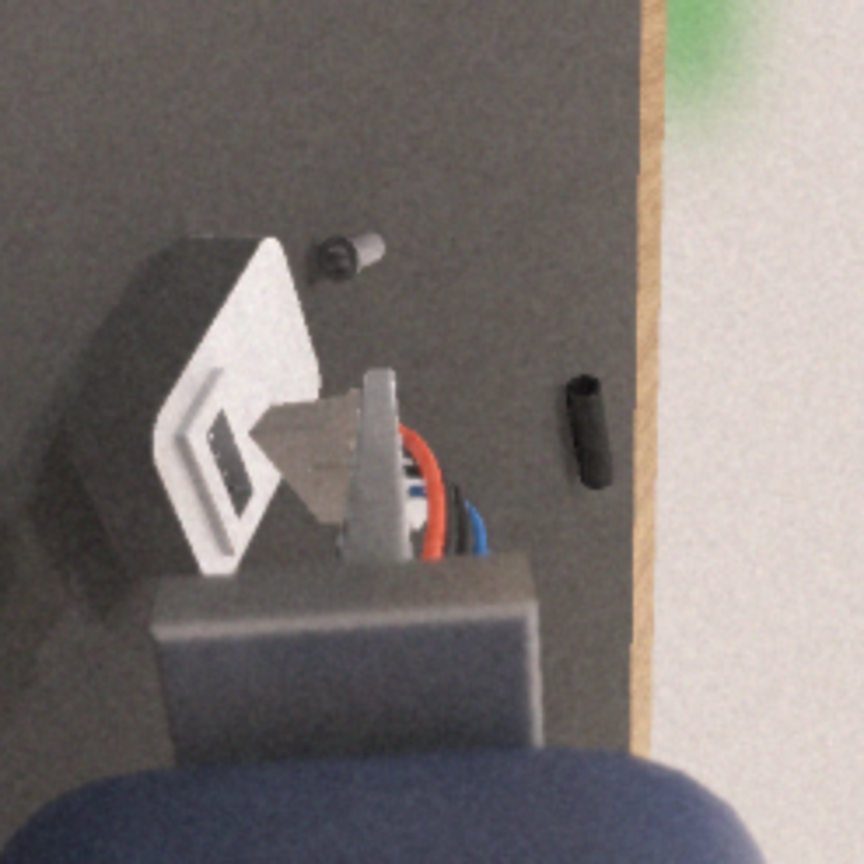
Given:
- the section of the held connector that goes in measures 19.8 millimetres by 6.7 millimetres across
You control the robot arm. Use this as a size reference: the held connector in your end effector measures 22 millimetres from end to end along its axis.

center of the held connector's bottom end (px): (296, 464)
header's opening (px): (230, 464)
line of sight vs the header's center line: 63°
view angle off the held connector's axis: 37°
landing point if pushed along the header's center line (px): (210, 454)
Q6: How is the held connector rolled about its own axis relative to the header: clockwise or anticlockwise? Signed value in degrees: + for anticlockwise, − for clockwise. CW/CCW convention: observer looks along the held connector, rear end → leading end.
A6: 0
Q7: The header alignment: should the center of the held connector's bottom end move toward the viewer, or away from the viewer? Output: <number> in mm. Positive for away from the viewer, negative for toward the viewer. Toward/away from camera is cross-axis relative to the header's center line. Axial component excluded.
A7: 7.5
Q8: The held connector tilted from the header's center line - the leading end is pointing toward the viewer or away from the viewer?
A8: away
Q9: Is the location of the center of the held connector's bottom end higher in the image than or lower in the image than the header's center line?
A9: higher
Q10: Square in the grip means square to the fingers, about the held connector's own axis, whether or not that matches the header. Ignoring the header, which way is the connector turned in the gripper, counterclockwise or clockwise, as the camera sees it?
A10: It's turned counterclockwise in the gripper.
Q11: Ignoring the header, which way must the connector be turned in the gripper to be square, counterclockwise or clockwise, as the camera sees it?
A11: It must be turned clockwise in the gripper.
